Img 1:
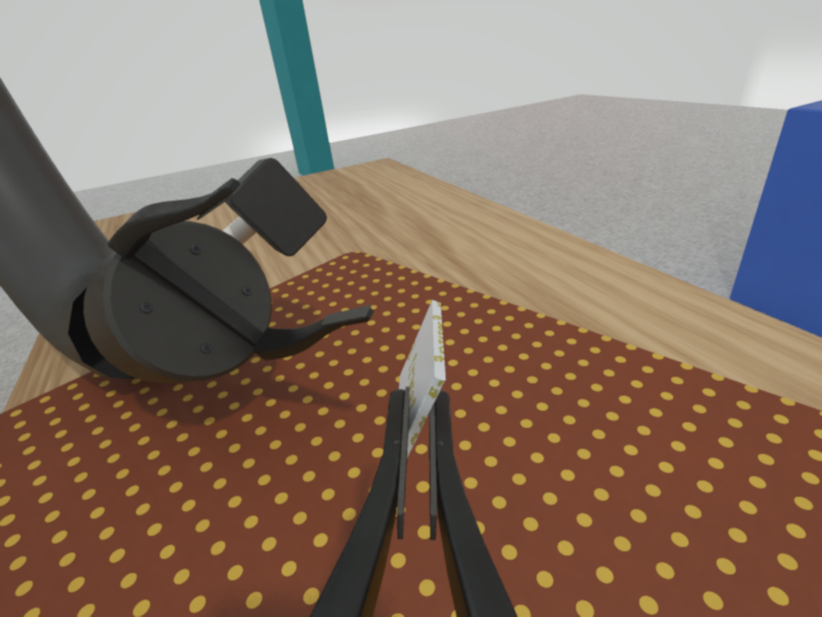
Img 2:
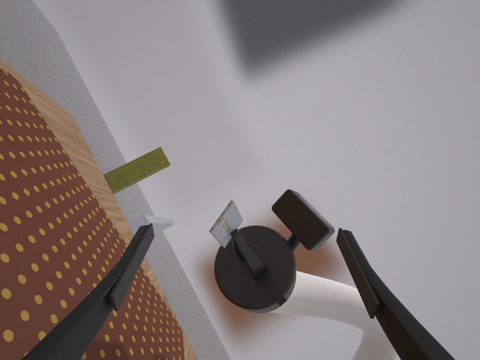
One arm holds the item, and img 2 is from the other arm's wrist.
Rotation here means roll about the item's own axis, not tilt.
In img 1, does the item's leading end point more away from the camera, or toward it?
Away
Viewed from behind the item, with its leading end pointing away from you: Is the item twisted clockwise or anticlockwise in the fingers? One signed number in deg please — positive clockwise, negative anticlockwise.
19
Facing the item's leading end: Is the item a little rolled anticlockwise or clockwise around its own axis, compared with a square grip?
Anticlockwise
